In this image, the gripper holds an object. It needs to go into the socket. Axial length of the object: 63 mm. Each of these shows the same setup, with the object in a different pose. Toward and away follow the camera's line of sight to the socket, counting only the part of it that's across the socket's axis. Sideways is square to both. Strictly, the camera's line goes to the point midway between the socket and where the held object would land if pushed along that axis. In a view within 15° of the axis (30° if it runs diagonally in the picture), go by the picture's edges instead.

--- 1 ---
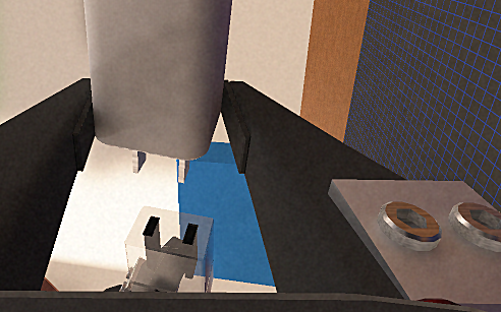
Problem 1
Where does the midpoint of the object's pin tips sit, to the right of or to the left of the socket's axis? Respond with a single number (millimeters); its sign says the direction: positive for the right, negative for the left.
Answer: -1.7

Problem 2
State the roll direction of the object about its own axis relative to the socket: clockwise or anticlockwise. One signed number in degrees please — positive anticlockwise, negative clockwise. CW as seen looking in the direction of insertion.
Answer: 0
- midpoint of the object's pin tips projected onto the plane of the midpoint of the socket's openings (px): (165, 237)
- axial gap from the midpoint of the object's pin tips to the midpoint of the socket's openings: 24.5 mm

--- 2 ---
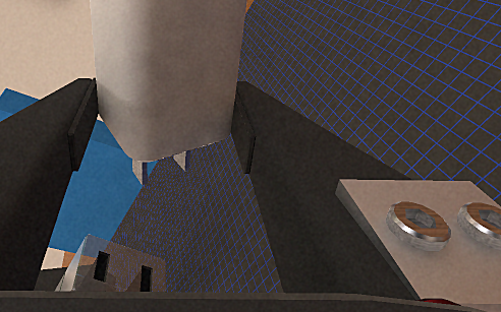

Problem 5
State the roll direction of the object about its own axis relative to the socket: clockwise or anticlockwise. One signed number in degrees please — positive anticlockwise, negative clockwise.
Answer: 27
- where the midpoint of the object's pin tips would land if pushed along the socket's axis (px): (126, 225)
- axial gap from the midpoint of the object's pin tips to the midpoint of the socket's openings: 23.3 mm

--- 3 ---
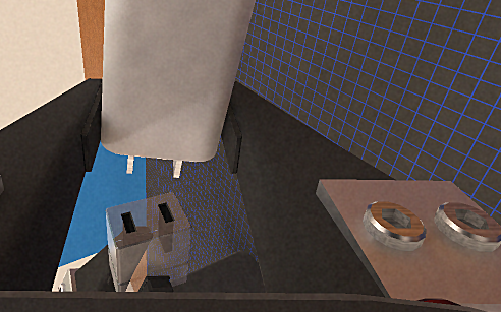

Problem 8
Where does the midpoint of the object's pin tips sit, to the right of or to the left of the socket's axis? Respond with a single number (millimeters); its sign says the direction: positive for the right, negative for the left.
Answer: 1.4

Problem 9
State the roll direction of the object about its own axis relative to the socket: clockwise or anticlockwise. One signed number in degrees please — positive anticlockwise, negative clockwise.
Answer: -20
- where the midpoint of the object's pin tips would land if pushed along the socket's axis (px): (152, 229)
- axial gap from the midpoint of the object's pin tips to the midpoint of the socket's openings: 24.5 mm

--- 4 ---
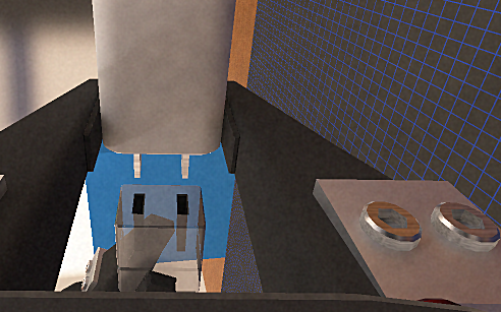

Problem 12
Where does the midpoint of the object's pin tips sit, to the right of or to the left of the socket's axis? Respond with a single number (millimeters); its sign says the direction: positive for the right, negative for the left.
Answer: 0.0

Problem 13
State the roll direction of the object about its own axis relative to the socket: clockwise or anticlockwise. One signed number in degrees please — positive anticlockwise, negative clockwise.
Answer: 0
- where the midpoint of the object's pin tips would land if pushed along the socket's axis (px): (160, 203)
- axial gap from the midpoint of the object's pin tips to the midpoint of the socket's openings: 11.8 mm

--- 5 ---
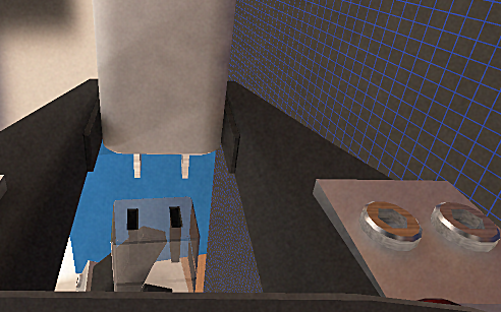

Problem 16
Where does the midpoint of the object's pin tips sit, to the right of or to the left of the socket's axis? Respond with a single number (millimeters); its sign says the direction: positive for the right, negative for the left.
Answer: 1.8

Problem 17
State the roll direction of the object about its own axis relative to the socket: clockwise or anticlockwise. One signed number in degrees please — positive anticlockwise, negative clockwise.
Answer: -5
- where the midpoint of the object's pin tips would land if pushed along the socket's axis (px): (160, 216)
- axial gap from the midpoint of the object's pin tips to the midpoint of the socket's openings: 16.9 mm

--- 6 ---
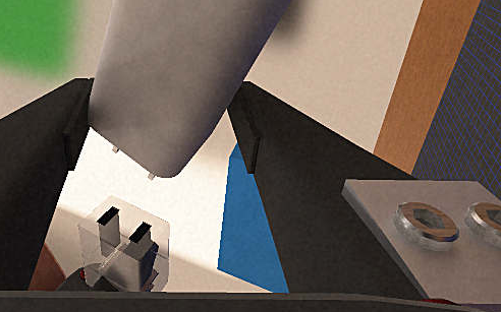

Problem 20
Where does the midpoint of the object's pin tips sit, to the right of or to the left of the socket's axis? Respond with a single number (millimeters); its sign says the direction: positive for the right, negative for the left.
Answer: 4.8

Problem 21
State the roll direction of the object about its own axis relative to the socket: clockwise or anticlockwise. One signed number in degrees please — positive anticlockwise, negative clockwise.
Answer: 1
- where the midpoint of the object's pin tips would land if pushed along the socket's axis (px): (139, 222)
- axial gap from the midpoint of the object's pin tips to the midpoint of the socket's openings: 24.8 mm

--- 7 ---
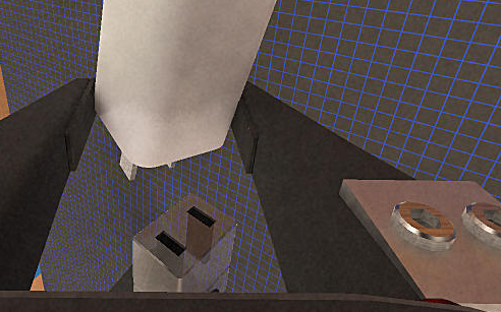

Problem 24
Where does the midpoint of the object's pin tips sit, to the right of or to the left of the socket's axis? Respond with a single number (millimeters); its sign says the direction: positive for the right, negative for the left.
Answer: -11.6

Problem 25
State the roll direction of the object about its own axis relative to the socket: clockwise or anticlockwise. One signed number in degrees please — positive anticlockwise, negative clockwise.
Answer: -15
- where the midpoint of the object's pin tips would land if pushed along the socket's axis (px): (146, 199)
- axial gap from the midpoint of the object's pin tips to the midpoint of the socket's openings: 11.8 mm

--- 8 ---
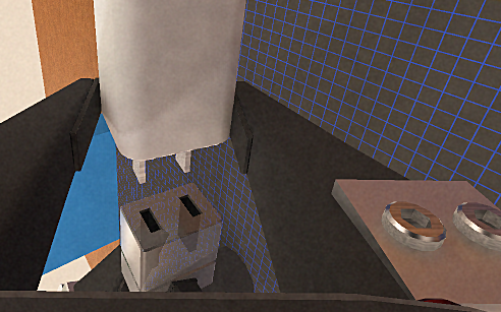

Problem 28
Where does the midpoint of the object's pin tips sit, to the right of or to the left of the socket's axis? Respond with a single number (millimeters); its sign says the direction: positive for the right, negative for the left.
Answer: -3.4

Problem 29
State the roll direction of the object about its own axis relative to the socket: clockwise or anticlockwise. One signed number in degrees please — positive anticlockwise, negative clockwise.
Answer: -6
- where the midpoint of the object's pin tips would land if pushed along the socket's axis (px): (159, 201)
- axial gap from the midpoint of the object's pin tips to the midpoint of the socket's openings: 11.4 mm
